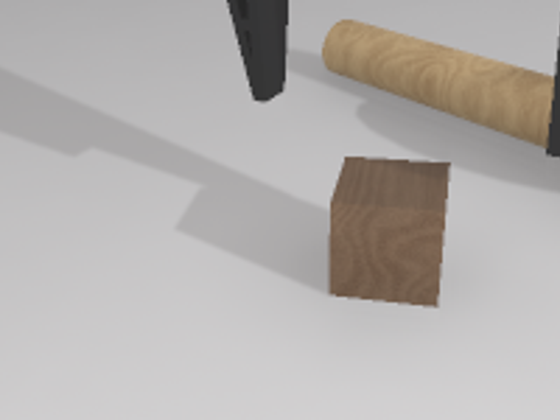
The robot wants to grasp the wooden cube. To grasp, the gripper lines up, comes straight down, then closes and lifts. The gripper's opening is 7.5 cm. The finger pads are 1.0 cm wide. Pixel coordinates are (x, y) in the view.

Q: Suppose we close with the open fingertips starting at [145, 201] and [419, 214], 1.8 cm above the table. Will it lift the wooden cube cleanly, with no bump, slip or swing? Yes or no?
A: No
